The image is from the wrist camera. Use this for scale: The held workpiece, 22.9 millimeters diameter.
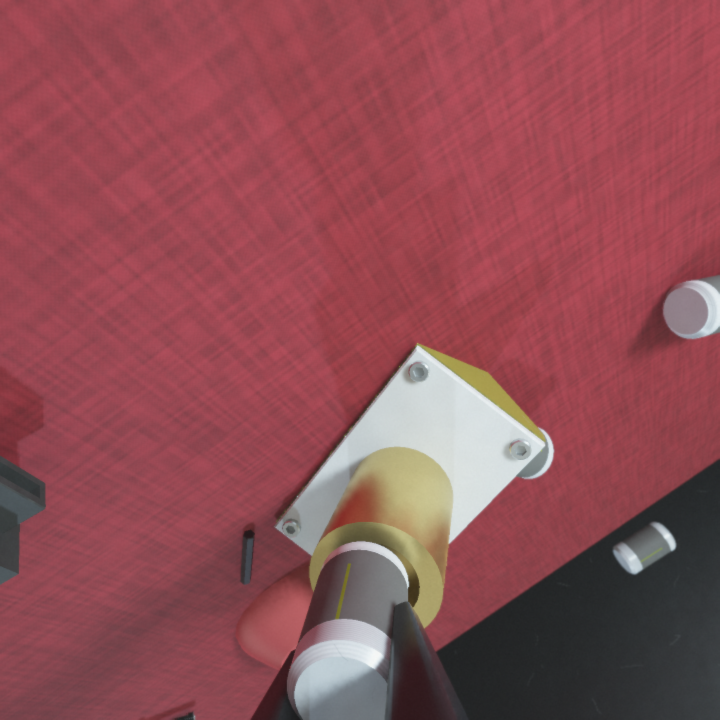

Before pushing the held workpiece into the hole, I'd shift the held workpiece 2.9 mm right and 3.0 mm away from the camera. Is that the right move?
No. Tilt the held workpiece's tail end 5 deg left and 5 deg away from the camera, pivoting on its leading end. Then make that move, and push it straight in.
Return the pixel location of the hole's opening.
[374, 582]
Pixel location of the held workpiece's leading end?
[364, 577]
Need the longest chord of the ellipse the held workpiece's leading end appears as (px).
73 px
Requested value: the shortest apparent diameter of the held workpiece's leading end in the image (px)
64 px
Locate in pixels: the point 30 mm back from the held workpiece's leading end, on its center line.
[349, 662]
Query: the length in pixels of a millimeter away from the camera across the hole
3.1
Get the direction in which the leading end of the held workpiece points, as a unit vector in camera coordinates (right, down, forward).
[0.11, -0.20, 0.97]
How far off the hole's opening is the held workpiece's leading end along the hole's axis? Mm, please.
3.2 mm
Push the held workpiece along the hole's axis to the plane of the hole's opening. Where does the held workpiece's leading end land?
[367, 569]
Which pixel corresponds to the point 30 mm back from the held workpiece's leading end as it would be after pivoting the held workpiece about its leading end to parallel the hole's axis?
[334, 668]
